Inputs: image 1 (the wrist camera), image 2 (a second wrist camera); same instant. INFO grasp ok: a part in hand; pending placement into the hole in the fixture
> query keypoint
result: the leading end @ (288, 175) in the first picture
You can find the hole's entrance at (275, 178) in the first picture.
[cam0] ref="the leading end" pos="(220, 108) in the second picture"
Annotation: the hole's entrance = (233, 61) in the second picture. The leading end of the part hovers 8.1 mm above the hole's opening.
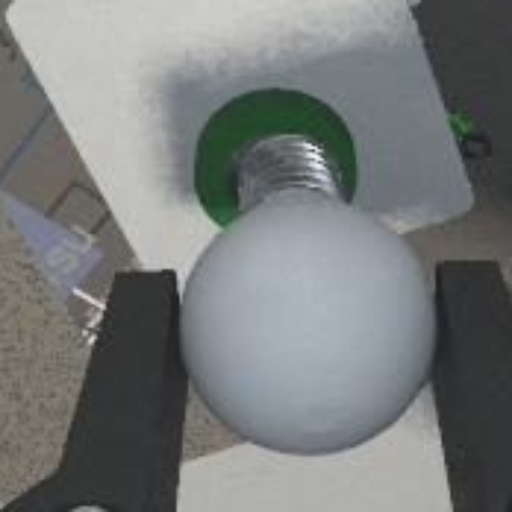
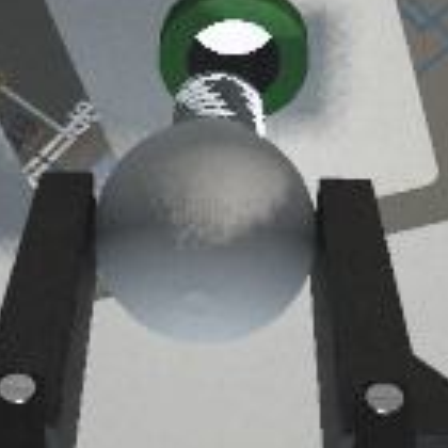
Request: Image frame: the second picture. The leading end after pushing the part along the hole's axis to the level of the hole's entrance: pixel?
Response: (220, 84)
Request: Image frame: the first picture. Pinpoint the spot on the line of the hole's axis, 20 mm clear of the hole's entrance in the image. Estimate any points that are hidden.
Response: (275, 241)
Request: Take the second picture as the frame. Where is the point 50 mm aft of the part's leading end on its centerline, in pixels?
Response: (198, 281)
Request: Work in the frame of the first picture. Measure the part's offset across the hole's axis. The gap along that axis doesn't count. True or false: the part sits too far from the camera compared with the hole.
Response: False
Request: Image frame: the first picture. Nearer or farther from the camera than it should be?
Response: nearer
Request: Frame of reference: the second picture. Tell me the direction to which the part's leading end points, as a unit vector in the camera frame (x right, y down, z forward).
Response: [0.07, -0.57, 0.82]
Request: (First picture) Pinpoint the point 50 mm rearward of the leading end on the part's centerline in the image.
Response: (315, 388)
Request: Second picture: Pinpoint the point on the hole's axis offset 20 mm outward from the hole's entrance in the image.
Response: (234, 122)
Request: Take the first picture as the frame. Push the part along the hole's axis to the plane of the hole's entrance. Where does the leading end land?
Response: (288, 152)
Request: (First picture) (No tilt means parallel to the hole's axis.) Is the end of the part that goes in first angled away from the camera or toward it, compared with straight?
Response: toward
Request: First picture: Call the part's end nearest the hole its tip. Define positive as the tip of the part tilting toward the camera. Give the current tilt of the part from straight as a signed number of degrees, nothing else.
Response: 3
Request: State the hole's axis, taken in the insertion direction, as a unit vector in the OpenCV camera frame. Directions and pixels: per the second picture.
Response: [0.01, -0.62, 0.78]
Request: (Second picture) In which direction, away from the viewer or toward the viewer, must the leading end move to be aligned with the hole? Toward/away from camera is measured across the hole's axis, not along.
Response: Toward
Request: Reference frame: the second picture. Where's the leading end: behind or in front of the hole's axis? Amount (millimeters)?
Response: Behind, 5.1 mm
